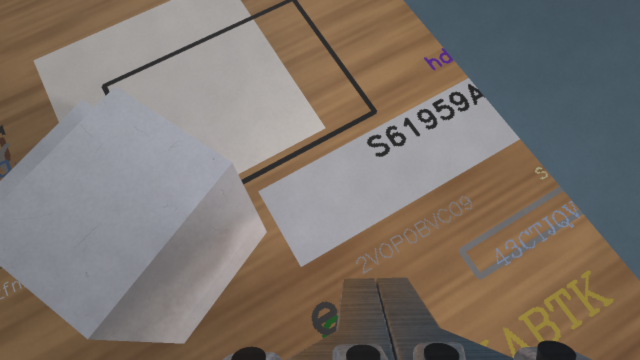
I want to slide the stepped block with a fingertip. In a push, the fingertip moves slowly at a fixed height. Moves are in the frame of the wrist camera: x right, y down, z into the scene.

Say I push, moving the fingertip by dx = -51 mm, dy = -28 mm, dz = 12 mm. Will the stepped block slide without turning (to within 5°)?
No

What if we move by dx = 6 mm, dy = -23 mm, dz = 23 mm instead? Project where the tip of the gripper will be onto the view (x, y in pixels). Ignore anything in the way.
(387, 192)
